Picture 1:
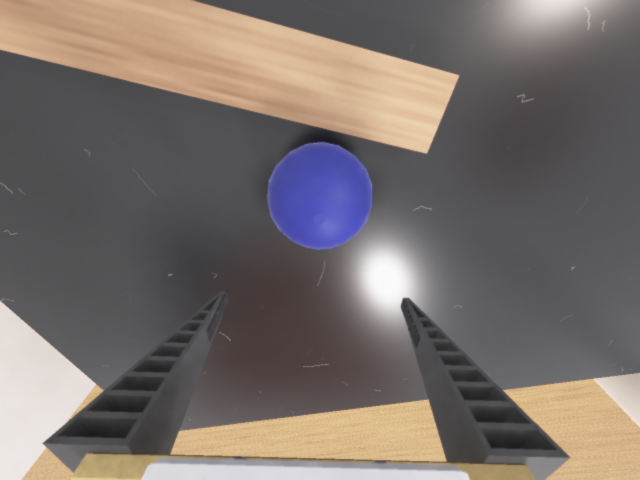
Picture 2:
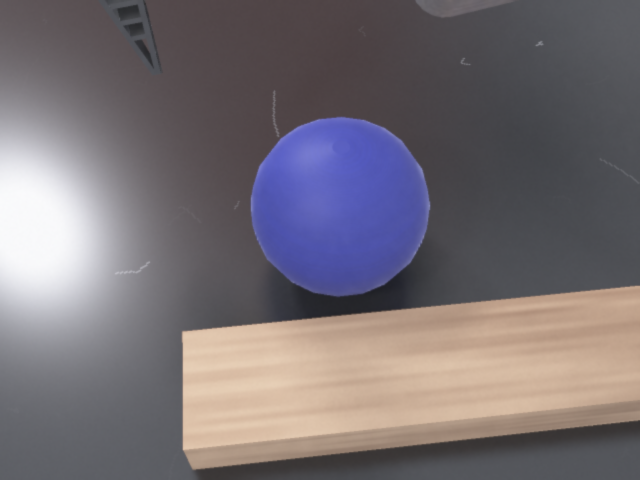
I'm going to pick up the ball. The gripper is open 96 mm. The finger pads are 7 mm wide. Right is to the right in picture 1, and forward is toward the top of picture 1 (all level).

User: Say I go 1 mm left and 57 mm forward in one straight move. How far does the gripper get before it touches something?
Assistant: All the way
